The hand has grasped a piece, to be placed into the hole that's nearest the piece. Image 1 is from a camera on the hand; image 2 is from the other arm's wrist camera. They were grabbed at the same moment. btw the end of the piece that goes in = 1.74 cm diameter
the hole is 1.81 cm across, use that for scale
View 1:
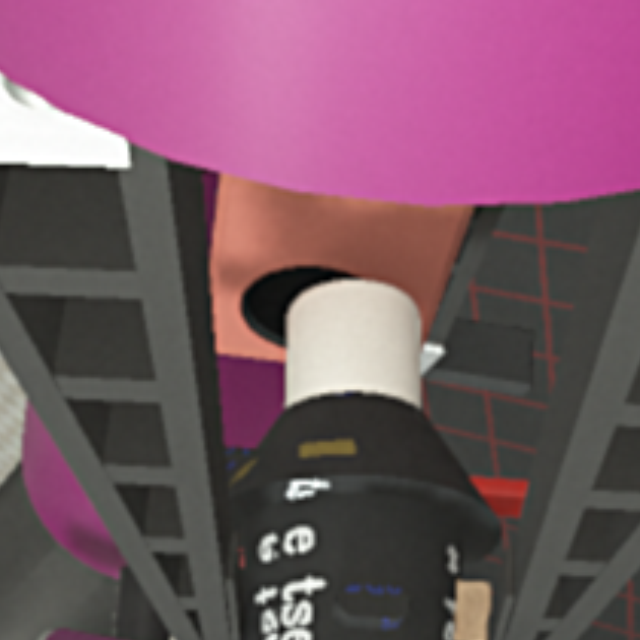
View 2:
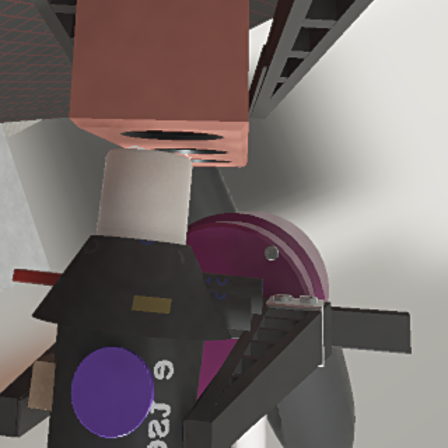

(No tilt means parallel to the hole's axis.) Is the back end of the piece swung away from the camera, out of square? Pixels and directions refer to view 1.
Yes
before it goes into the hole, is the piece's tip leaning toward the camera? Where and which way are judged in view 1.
yes
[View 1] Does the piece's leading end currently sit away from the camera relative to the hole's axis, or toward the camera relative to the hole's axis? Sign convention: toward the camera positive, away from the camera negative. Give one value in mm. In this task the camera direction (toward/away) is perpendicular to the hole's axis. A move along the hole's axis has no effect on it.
5.1
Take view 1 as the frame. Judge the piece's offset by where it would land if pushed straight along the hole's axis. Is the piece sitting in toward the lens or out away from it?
in
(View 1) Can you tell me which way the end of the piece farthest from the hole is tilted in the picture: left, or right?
Right
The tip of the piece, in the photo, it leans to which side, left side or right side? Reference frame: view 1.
left
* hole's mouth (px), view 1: (312, 311)
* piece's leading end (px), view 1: (353, 313)
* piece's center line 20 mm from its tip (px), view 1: (352, 450)
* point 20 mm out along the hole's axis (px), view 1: (302, 436)
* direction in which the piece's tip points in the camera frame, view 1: [0.03, -0.94, 0.35]
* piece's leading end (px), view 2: (149, 156)
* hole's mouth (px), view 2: (172, 135)
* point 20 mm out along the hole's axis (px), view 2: (168, 243)
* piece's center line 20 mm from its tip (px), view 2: (138, 260)
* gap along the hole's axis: 3.7 mm
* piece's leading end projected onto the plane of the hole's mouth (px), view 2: (150, 137)
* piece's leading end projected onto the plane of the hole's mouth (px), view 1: (355, 290)
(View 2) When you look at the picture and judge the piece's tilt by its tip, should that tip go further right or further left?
The tip should go further left.
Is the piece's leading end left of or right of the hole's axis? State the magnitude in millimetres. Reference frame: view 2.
4.3 mm left
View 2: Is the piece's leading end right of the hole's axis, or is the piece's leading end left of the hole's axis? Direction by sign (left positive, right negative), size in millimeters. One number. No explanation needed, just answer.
4.3
